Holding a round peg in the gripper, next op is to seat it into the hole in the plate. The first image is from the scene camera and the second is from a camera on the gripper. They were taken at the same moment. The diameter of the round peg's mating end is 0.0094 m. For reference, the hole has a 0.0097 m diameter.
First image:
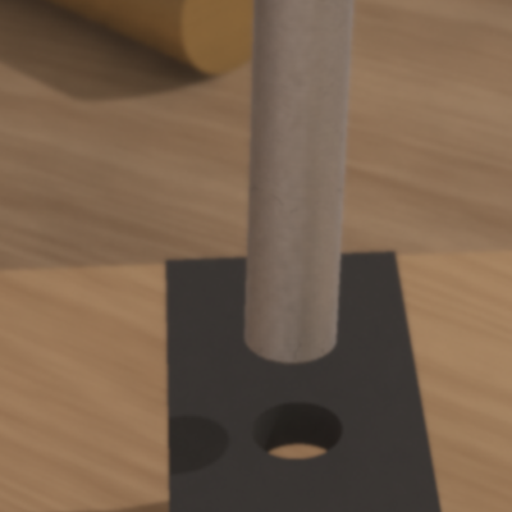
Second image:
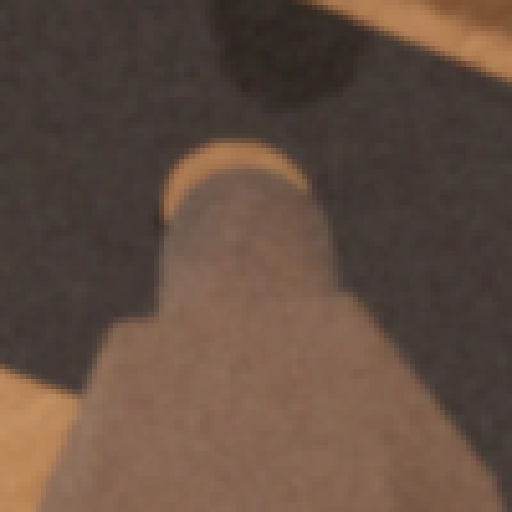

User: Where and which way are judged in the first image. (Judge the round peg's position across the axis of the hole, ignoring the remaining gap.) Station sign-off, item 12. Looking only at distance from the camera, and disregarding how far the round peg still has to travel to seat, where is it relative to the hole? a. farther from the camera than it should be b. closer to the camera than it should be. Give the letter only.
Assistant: a

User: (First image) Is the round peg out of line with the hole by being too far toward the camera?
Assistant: No

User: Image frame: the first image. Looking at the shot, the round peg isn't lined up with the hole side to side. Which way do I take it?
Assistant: Right

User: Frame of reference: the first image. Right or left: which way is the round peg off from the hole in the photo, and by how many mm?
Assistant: Left, 0.6 mm

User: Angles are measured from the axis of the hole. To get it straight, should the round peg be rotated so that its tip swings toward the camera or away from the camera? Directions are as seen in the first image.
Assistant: Away from the camera

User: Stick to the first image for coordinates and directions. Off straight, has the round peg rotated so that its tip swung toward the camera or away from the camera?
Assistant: Toward the camera

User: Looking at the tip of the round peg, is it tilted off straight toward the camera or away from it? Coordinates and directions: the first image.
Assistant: Toward

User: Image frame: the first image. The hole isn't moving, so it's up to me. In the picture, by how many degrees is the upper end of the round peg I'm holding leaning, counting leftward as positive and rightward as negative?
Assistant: -3°

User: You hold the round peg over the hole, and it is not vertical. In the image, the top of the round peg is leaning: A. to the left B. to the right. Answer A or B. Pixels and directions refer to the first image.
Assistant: B

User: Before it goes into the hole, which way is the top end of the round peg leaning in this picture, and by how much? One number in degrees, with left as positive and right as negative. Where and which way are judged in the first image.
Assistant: -3°
